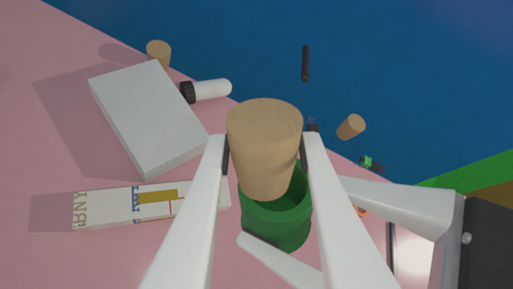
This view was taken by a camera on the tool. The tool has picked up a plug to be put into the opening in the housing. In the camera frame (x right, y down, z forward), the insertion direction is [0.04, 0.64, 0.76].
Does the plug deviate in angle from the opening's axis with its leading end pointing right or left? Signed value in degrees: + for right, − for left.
-1
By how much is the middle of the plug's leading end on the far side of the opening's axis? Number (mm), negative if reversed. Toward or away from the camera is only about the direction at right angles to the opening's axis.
-0.3
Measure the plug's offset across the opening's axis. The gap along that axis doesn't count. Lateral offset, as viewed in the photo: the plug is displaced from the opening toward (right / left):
Left
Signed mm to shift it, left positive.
-6.2 mm
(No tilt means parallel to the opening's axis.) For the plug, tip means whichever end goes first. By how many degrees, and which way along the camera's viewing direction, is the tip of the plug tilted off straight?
8° toward the camera
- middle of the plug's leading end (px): (263, 180)
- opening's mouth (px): (277, 183)
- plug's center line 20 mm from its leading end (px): (264, 149)
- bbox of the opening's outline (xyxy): [247, 160, 307, 211]
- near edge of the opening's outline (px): (277, 211)
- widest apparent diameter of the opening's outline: 60 px
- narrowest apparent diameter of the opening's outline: 51 px
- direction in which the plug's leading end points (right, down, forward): [0.02, 0.75, 0.66]
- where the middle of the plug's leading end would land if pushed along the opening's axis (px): (264, 184)
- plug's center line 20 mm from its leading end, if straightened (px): (263, 154)
